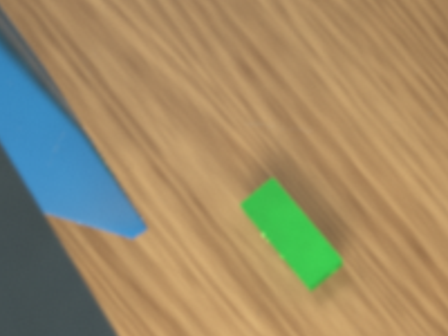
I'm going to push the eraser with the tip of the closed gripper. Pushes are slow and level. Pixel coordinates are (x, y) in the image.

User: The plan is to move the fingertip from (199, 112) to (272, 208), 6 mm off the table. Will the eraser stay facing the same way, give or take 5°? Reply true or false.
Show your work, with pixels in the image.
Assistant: In the image, it goes mostly down.
The center of mass is at (292, 235).
The push's line passes through the center of mass.
Pushing down, through the center of mass, slides it with almost no turn.
Answer: true
